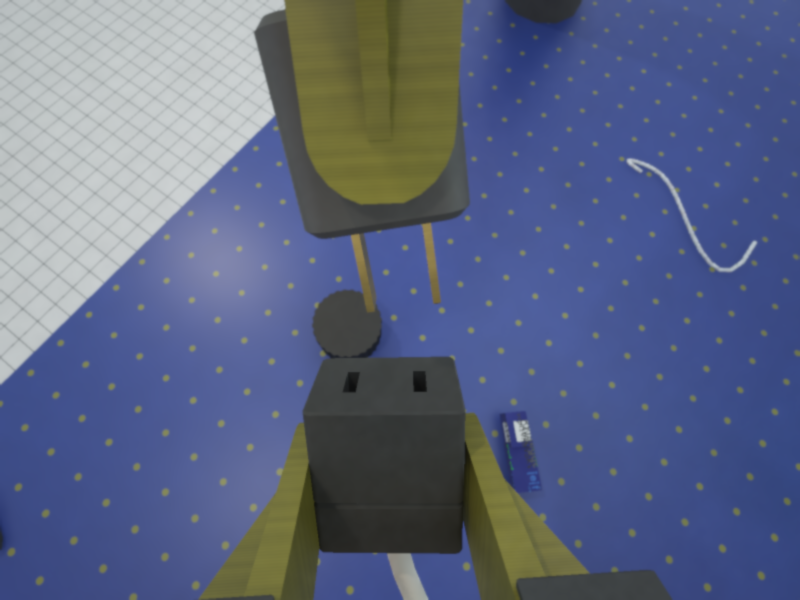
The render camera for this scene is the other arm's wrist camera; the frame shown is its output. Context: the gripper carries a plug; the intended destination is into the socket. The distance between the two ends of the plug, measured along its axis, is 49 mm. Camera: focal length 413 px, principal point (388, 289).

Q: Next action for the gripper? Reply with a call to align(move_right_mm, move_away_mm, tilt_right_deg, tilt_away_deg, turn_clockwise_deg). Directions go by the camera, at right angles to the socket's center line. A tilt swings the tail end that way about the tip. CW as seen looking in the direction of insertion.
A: align(-4.1, -8.9, 7, 5, 0)
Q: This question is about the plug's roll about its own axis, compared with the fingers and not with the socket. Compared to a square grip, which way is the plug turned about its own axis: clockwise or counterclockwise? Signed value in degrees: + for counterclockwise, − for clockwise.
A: 0
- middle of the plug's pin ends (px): (404, 301)
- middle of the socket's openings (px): (385, 381)
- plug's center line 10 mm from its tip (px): (395, 254)
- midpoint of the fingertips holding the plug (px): (387, 191)
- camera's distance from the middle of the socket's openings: 7.9 cm
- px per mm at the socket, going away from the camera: 2.9
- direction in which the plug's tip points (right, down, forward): [0.17, 0.90, 0.40]
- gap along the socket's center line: 12 mm
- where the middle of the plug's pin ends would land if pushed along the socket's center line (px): (405, 357)
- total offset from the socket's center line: 10 mm
